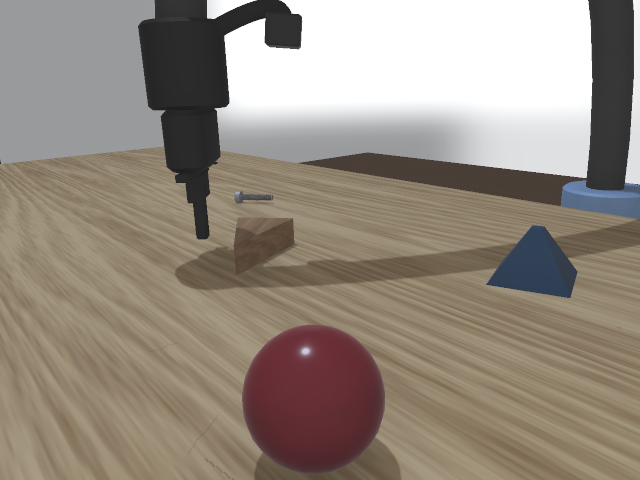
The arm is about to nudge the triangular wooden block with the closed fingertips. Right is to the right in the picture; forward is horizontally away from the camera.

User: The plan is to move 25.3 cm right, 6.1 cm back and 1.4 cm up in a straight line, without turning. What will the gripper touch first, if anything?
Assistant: The triangular wooden block
